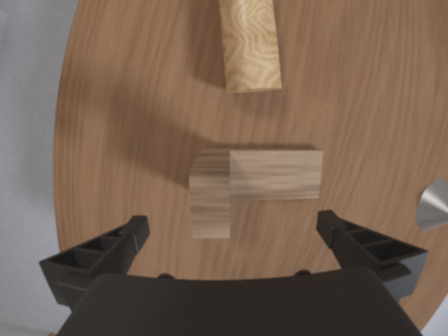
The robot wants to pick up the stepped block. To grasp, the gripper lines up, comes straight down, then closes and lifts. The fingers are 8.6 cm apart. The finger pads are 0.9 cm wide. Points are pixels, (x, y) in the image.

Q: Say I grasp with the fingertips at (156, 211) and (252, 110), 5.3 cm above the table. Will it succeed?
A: No.
